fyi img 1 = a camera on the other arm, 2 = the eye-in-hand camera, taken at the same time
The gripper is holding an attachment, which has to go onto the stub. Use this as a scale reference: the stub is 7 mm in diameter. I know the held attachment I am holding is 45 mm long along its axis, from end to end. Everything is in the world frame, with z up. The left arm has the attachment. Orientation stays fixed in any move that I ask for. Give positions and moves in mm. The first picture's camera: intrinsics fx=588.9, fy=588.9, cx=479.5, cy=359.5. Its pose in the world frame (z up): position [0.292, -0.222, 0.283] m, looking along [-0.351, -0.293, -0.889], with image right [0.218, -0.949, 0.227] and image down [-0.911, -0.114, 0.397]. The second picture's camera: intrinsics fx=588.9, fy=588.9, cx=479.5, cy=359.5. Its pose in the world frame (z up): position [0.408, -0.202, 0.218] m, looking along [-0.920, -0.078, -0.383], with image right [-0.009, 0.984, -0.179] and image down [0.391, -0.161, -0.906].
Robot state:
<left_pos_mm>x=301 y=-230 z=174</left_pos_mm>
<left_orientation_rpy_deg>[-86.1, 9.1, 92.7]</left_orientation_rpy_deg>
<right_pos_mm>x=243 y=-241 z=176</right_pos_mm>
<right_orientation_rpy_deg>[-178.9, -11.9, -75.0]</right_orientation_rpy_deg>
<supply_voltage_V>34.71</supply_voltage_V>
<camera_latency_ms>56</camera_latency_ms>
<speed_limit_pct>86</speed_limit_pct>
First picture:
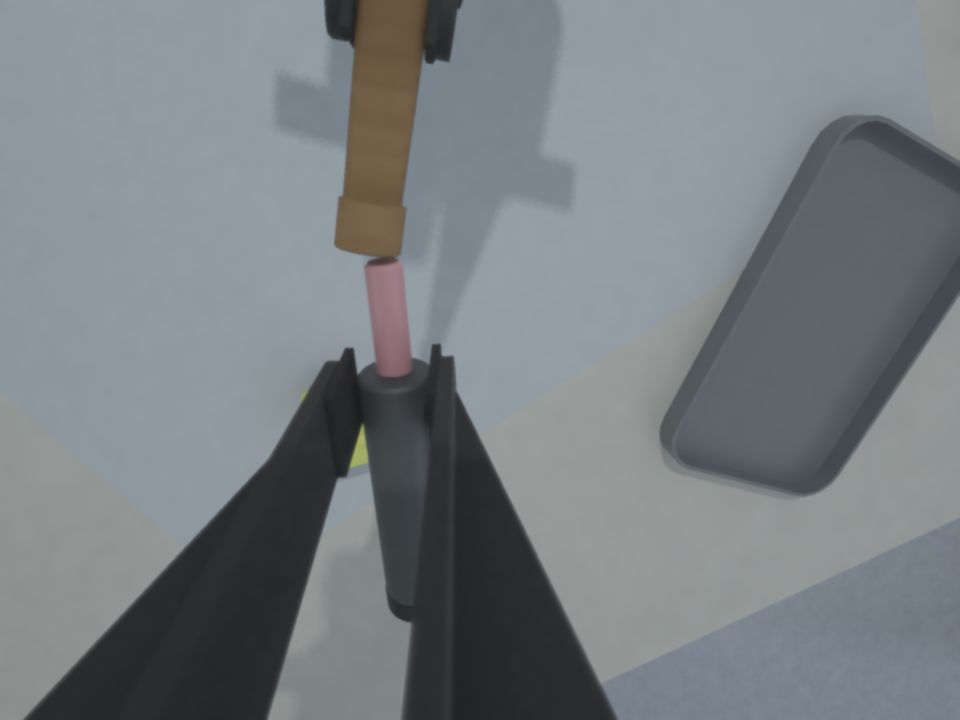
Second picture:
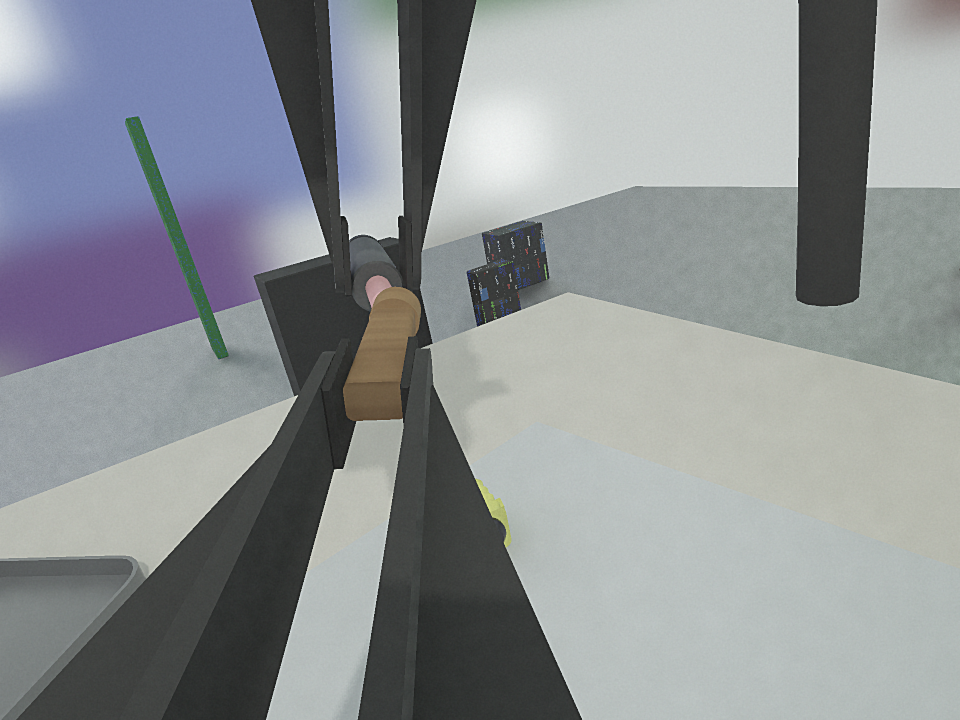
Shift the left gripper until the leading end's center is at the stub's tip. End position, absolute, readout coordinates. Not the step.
x=300 y=-233 z=175

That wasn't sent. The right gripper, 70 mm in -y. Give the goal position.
x=243 y=-311 z=176
